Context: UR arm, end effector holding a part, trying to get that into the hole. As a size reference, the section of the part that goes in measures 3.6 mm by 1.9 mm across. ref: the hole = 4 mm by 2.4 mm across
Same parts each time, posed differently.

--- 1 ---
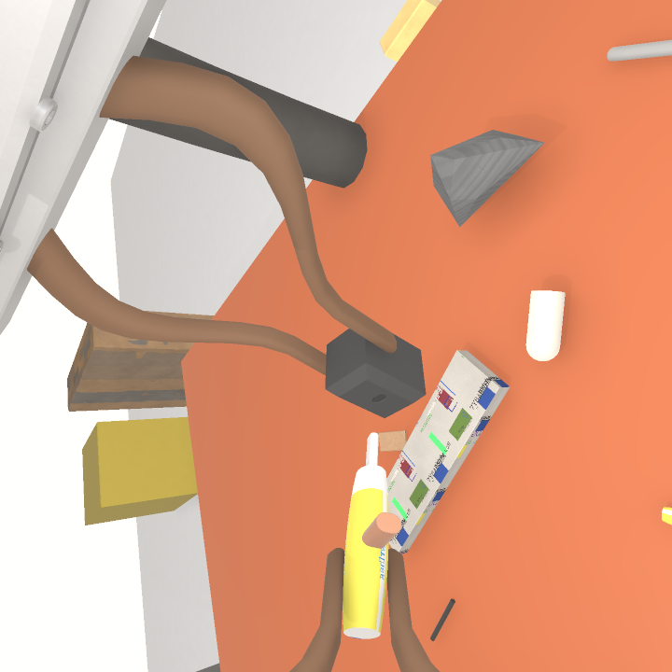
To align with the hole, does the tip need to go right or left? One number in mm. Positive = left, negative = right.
-1.7
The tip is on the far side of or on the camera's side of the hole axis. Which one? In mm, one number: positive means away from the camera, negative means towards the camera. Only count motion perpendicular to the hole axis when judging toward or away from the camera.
-5.6
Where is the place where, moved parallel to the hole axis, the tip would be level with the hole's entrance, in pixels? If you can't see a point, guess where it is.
(371, 386)

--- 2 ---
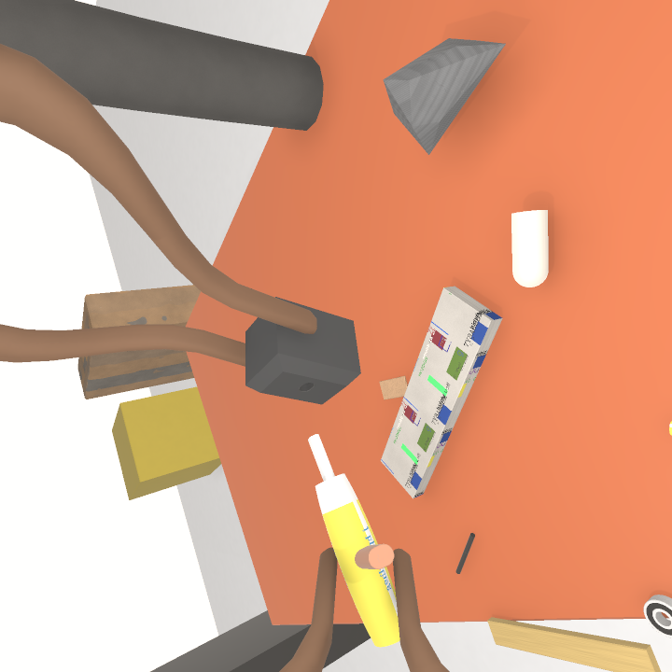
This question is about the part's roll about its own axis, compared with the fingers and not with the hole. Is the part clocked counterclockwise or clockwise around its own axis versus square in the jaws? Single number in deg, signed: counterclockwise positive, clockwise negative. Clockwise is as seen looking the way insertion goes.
-18
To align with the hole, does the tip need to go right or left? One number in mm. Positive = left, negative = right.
0.5
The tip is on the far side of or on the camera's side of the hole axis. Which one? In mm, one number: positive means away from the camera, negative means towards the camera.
-1.0
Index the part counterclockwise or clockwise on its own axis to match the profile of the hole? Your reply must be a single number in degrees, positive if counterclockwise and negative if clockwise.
-23
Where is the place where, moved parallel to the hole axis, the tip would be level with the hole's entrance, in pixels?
(309, 385)

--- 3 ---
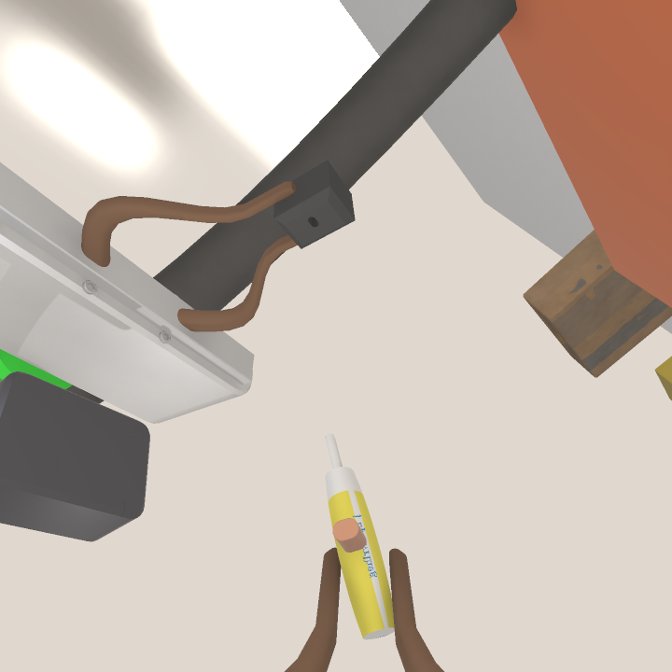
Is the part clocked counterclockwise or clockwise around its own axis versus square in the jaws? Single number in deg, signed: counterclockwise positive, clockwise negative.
9
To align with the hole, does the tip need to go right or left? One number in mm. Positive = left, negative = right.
1.1
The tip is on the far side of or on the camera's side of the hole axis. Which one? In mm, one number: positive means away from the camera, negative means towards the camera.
1.9
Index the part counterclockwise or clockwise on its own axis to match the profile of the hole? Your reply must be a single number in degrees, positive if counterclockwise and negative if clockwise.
20
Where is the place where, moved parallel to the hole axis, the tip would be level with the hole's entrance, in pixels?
(317, 227)

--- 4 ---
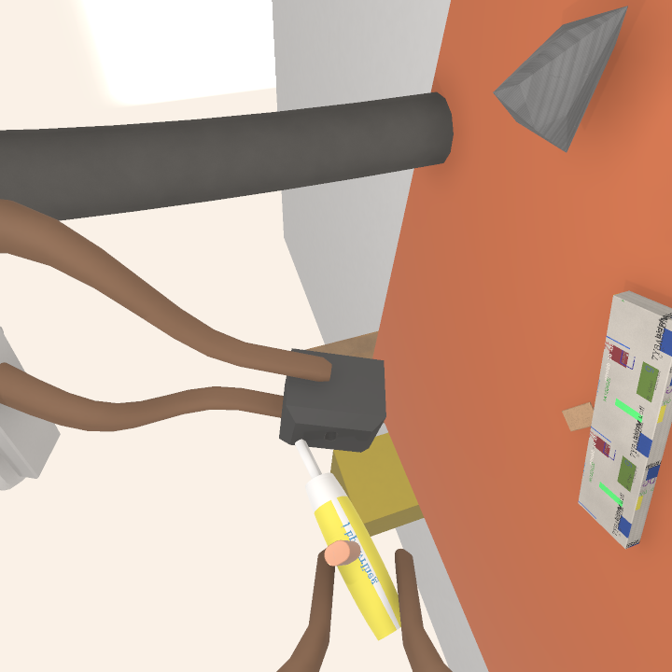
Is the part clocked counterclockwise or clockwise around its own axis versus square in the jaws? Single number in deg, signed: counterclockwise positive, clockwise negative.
13
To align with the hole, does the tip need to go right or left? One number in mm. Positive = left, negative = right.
-6.1
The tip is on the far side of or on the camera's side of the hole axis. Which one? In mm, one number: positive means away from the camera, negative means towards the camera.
1.1
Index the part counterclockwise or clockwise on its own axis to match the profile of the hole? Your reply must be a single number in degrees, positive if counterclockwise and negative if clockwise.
-29
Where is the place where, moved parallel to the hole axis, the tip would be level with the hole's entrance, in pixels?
(300, 437)
